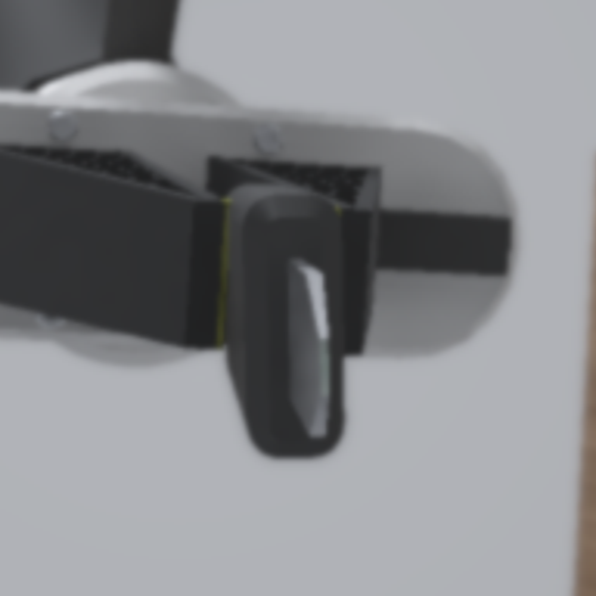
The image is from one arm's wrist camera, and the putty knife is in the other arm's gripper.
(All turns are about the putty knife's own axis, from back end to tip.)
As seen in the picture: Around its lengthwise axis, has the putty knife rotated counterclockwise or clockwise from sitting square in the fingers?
counterclockwise

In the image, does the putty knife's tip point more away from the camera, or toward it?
toward
